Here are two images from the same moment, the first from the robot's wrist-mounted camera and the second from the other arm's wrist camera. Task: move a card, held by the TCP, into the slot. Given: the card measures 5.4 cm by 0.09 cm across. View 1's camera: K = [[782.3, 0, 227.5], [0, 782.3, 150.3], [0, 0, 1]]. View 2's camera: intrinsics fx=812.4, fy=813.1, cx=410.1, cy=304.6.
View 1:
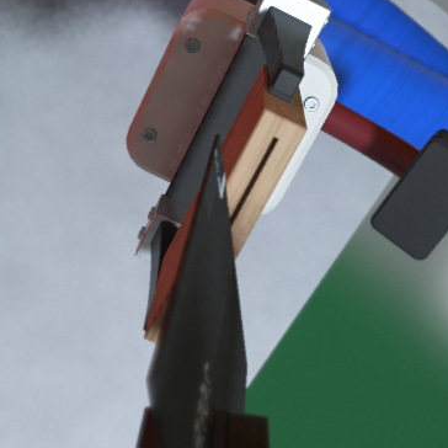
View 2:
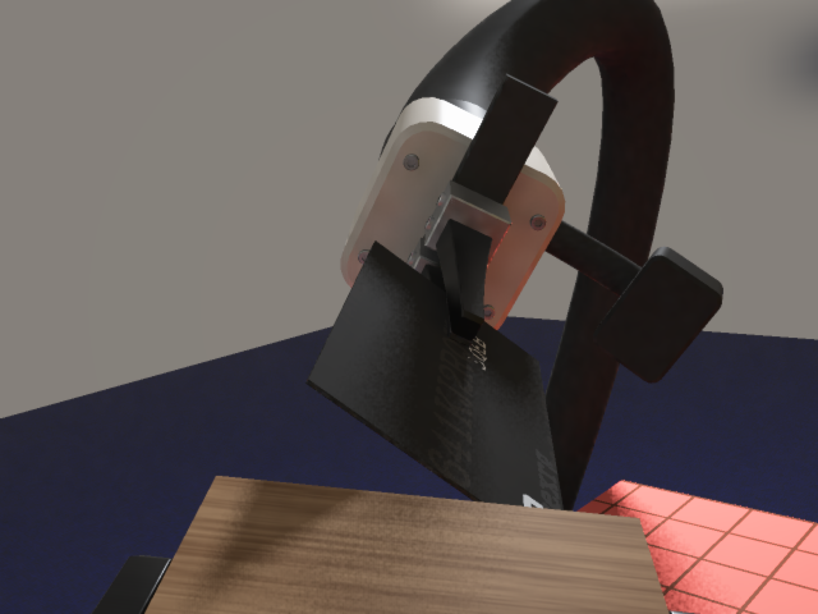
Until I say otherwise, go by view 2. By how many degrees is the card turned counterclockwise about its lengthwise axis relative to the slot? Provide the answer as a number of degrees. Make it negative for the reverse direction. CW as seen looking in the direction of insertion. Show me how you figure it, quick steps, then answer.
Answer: Across its tip, its midline runs from x=313, y=386 to x=564, y=562
Matched to the slot, that would run from x=286, y=460 to x=601, y=494
So it's rolled about 33° counterclockwise
Final answer: 33
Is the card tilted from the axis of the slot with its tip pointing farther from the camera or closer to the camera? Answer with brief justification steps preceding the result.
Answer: Tip at x=442, y=477
50 mm back along its center line: x=452, y=356
If it were straight, that would be at x=450, y=348
The difference has a component of 7.7 px farther from the camera
At about 4.14 px/mm, that's 7.7 / 4.14 = 1.9 mm
Its tail end leans asin(1.9 / 50) = 2° that way, so its tip points closer to the camera
Final answer: Closer
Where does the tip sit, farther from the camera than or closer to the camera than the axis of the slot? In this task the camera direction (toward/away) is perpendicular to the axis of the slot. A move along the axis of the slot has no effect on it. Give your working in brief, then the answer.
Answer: View 2: tip at x=442, y=477, slot at x=423, y=523
View 1: tip at x=232, y=255, slot at x=221, y=240
Let g be the gap along the axis, d the offset away from view 2's camera, and s the offset to the right in view 2
s ≈ 2.5 mm
In view 2 it looks 7.5 mm out along the axis: 0.6 g - 0.8 d + 0.01 s = 7.5
In view 1 it looks 2.7 mm across the axis (right is positive): -0.93 d + 0.36 s = 2.7
Solving: g = 9.9 mm, d = -1.9 mm
Final answer: Closer
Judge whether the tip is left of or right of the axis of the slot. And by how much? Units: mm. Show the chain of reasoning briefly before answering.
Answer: Tip at x=442, y=477, slot at x=423, y=523
Gap along the axis ≈ 9.9 mm
Pushed straight in, it lands at x=440, y=514
Its miss has a component of 16.2 px right
Scale that way ≈ 6.61 px/mm
Offset = 16.2 / 6.61 = 2.5 mm
Final answer: 2.5 mm right
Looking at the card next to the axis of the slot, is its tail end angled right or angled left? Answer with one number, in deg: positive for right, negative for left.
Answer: 1
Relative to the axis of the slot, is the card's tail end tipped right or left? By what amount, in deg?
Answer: 1° right
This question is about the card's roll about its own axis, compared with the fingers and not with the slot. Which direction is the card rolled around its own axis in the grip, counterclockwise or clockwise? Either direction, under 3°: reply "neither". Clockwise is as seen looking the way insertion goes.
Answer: Counterclockwise
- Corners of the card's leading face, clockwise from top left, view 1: x=216, y=140, x=220, y=140, x=247, y=360, x=243, y=360
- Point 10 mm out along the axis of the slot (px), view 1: x=218, y=260
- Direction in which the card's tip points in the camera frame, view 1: [0.06, -0.30, 0.95]
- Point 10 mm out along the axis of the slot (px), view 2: x=426, y=485
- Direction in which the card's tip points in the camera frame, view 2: [-0.08, 0.33, -0.94]
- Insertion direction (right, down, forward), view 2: [-0.07, 0.37, -0.93]
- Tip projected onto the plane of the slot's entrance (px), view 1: x=233, y=235
